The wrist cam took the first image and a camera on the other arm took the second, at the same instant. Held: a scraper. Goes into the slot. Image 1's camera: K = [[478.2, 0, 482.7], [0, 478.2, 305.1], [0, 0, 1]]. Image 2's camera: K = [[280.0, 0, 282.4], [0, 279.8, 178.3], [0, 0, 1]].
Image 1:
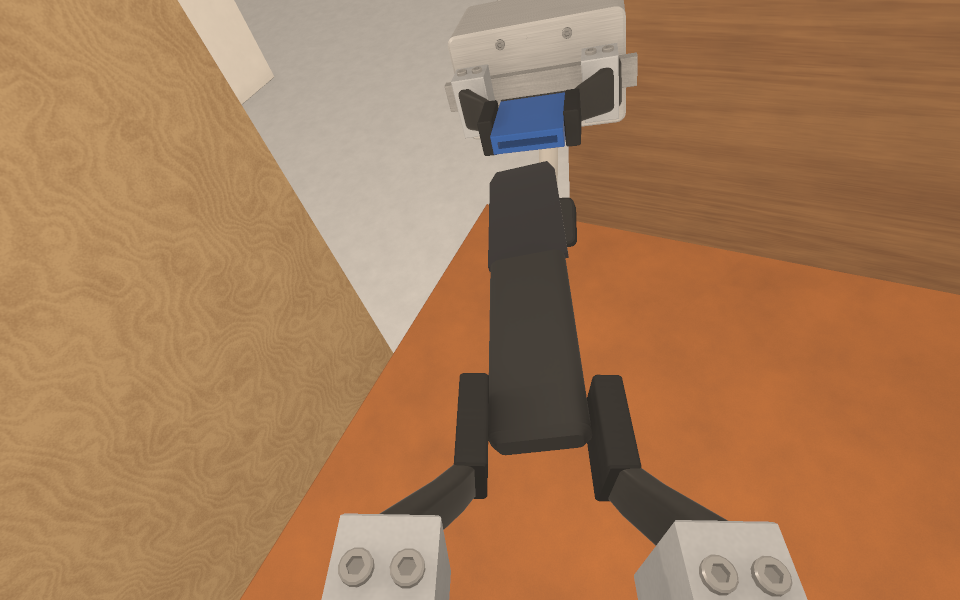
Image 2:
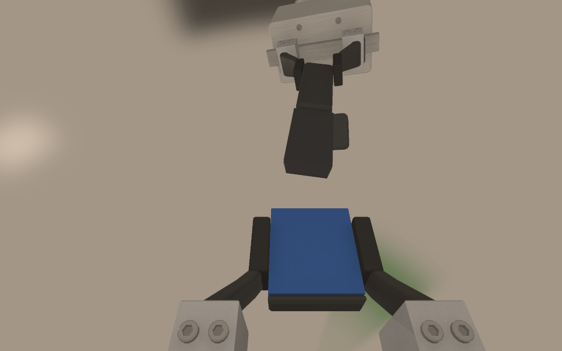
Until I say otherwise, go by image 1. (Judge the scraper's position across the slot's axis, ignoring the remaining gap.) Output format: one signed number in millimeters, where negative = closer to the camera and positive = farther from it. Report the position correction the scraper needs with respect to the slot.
3.4
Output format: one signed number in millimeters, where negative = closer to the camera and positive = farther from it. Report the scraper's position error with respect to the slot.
-3.4
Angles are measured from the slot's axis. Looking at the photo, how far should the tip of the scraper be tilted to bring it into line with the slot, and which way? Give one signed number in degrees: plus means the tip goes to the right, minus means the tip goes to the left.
7°
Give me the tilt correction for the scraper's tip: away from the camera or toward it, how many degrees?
Toward the camera, 2°
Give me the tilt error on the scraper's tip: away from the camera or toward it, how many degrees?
Away from the camera, 2°
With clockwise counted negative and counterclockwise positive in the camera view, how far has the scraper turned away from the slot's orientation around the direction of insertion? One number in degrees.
+3°
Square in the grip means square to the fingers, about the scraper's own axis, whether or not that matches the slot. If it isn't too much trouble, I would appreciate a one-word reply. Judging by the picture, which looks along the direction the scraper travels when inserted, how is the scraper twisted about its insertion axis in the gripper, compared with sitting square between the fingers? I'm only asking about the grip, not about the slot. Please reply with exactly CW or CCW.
CCW
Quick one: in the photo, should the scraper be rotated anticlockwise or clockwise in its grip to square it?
It should be rotated clockwise in its grip.
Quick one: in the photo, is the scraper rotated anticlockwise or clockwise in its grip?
It's rotated anticlockwise in its grip.
